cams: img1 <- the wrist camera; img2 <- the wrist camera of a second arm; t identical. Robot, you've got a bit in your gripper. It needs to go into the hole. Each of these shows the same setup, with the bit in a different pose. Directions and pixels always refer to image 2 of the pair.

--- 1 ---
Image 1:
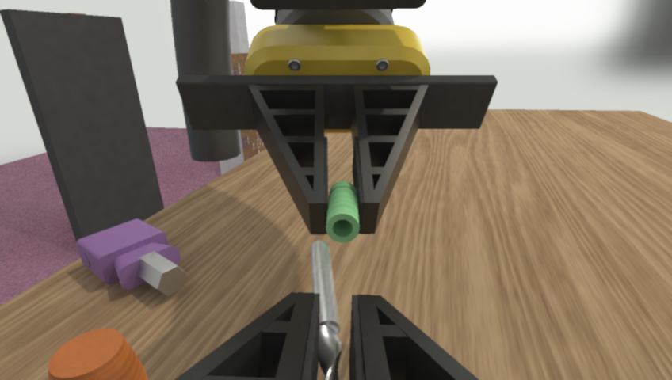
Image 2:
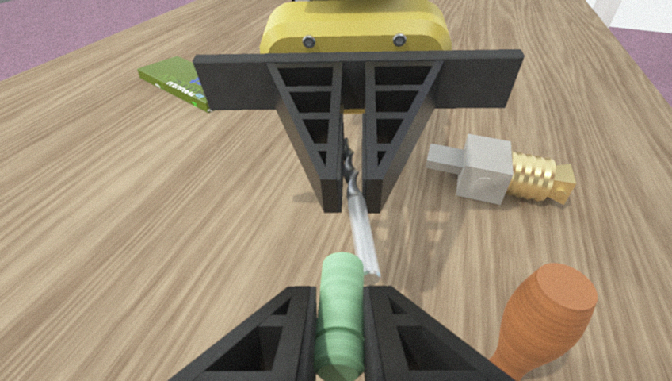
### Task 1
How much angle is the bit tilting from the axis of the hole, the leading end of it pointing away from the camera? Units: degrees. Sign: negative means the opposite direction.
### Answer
-2
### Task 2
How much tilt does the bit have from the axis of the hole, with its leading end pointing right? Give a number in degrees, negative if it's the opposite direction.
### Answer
7
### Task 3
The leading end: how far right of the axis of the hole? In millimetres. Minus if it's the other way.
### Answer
6.3
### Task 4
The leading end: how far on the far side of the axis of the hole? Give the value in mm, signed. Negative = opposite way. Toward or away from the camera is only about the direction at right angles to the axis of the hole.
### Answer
5.7

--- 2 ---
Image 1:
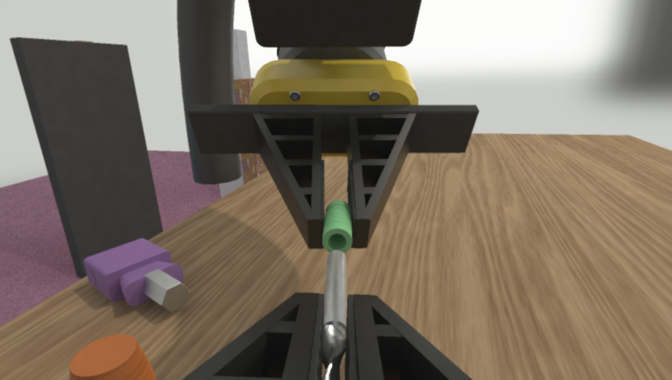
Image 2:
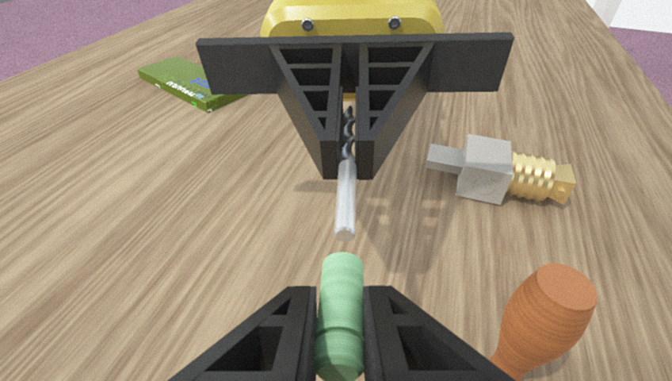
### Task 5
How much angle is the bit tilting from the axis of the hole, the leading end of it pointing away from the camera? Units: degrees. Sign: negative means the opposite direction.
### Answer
0
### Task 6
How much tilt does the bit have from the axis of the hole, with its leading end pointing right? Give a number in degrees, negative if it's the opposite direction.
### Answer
0
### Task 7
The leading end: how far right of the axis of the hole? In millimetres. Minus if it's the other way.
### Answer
0.0
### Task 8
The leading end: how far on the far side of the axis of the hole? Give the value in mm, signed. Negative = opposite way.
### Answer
-0.1

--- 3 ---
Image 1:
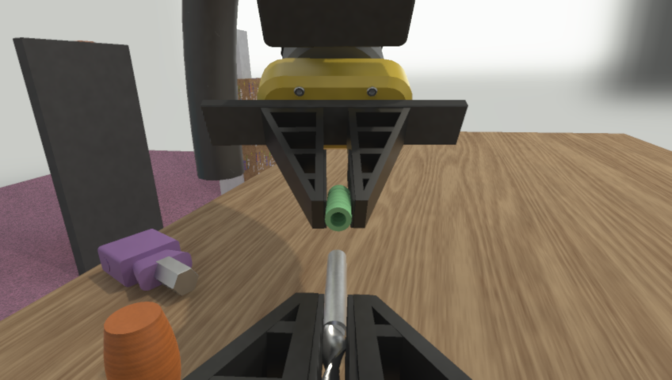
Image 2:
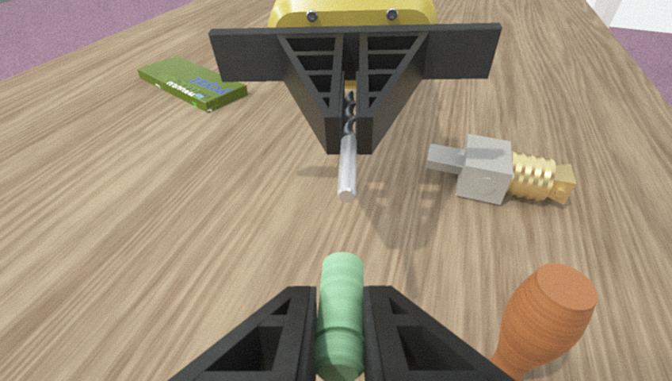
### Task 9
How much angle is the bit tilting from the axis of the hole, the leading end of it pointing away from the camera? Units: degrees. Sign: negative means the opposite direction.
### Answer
0
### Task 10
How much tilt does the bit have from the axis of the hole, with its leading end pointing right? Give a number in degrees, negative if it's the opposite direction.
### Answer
0
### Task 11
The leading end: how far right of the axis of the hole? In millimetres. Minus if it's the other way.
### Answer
0.0
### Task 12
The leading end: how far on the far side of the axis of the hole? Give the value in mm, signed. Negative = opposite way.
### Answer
0.0

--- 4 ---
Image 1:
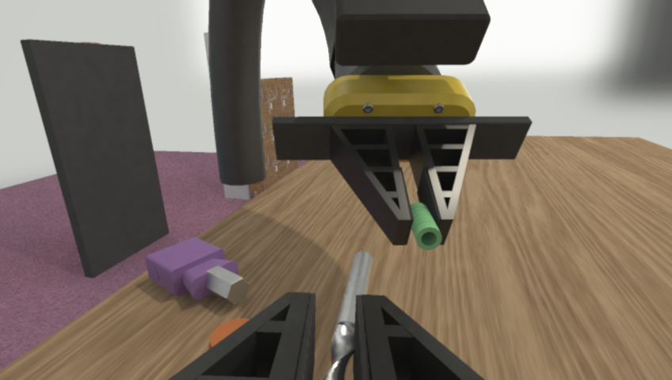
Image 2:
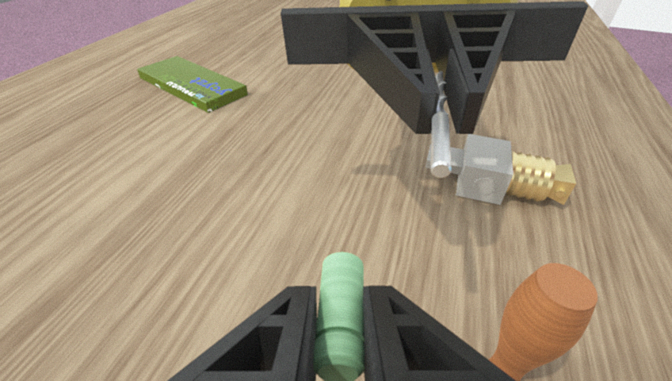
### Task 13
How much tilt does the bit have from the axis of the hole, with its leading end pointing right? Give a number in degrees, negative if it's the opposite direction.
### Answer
-9
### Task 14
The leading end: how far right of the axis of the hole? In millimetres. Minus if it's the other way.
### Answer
25.9
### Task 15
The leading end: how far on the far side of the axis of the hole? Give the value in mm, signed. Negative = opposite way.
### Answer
-3.4

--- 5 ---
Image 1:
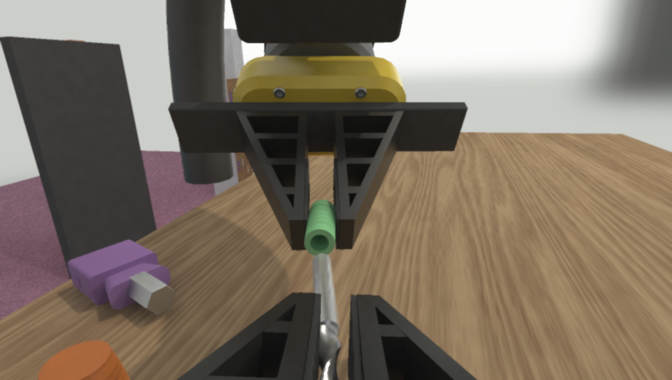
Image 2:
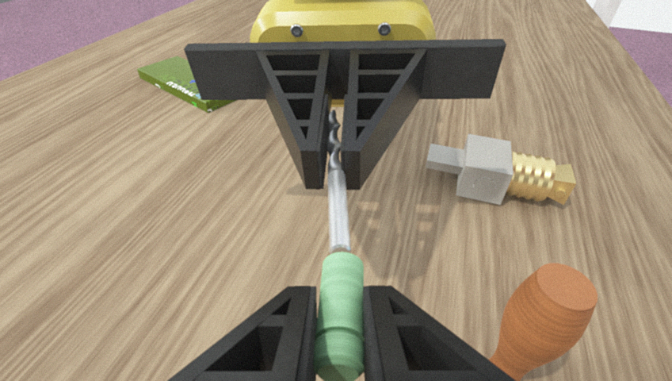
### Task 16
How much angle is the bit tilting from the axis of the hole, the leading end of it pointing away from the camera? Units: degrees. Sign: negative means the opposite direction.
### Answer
2
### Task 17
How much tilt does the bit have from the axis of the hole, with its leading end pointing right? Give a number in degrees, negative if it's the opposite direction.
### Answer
5
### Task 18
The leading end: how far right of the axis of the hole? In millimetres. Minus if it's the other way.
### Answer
-0.8
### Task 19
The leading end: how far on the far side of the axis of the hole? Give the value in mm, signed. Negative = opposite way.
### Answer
2.4

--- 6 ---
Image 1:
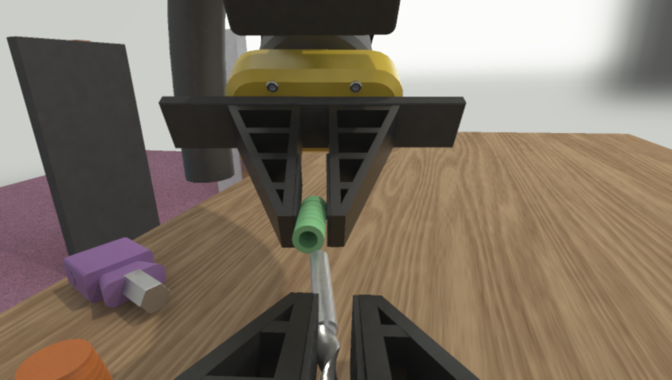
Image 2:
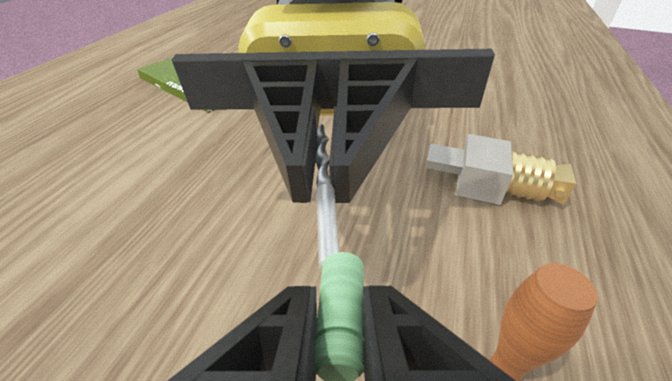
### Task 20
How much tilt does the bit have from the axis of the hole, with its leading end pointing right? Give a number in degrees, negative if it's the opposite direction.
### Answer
7
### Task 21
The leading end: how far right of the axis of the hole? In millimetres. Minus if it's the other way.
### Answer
-2.9
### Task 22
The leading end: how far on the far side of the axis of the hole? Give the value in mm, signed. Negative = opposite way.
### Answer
4.2
